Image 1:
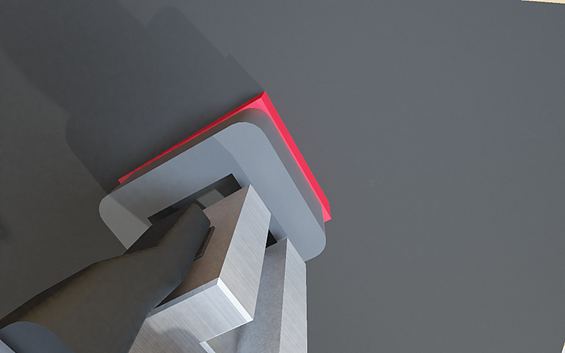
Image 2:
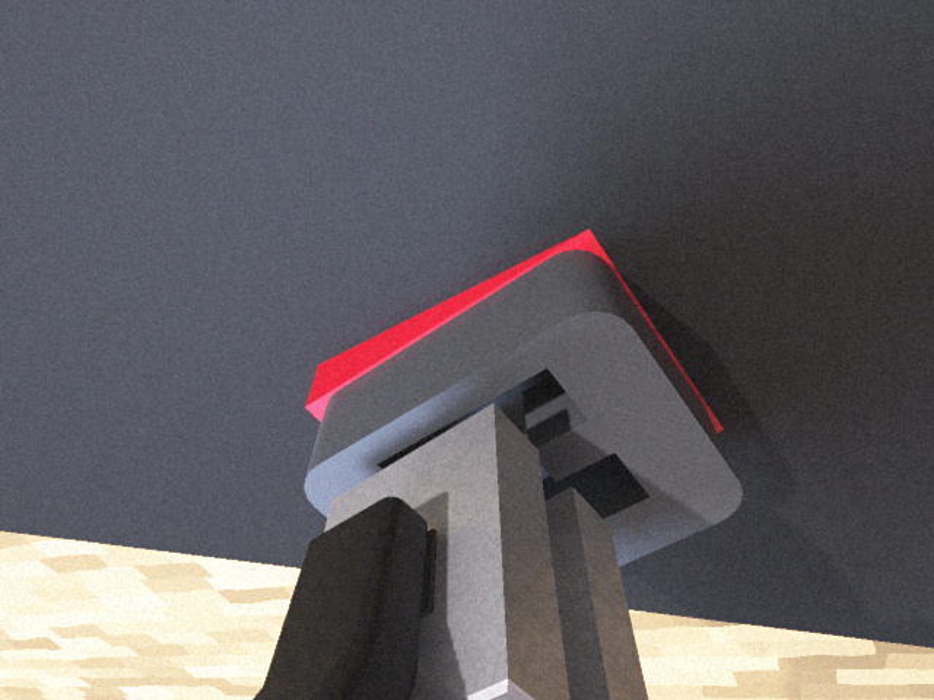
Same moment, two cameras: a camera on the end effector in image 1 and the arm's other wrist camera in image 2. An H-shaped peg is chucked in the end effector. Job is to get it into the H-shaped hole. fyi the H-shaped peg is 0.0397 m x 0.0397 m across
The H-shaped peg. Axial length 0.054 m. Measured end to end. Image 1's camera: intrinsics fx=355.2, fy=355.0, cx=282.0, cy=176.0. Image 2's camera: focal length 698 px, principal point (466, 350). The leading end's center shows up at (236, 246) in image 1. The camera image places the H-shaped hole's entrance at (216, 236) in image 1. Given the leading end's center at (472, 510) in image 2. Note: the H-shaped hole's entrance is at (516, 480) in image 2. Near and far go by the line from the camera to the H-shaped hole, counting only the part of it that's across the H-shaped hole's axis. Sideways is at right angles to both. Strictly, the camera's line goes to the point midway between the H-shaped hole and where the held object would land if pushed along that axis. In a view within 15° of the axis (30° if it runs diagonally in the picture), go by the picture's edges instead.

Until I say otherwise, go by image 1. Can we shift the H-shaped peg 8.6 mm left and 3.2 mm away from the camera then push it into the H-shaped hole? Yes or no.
Yes. It's already straight, so go ahead.
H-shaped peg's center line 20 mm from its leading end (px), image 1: (226, 279)
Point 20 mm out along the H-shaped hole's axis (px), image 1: (204, 266)
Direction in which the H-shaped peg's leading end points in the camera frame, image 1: [0.05, -0.38, 0.92]
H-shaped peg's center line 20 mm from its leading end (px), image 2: (473, 593)
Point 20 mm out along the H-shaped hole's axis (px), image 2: (522, 557)
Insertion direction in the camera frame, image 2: [0.00, -0.55, 0.84]
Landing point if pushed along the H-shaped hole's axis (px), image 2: (472, 484)
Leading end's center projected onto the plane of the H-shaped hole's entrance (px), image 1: (239, 236)
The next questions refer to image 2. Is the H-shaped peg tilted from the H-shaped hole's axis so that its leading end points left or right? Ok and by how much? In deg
0°
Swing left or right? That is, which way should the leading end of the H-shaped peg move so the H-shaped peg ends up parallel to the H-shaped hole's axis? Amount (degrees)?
0°
